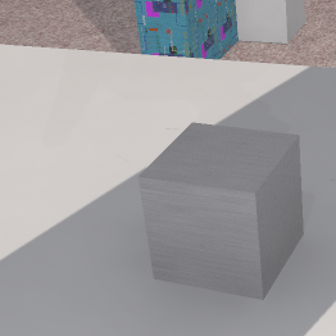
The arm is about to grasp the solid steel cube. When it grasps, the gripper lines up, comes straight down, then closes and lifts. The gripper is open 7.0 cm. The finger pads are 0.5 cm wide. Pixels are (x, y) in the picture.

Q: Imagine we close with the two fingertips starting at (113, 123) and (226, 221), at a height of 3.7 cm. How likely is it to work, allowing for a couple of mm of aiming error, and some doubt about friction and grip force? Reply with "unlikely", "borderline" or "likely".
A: unlikely
